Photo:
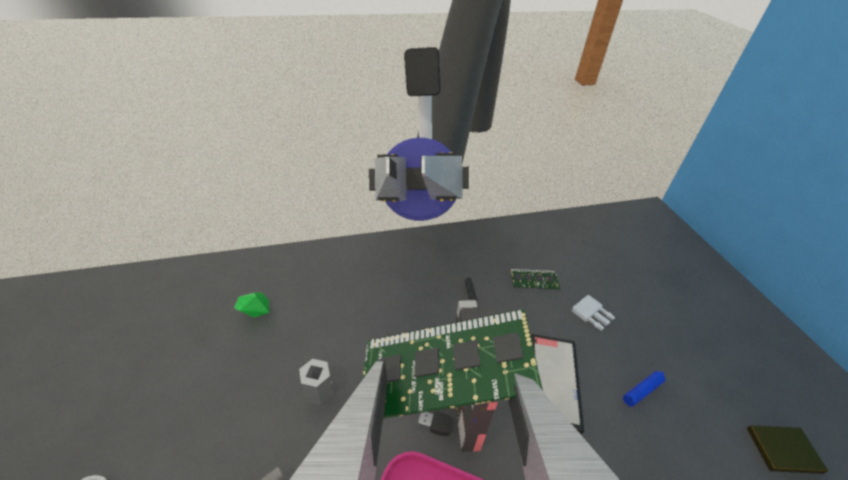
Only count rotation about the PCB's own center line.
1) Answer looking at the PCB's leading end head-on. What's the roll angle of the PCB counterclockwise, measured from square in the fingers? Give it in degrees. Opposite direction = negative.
-17.4
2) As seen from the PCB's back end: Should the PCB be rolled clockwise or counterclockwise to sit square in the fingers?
Clockwise
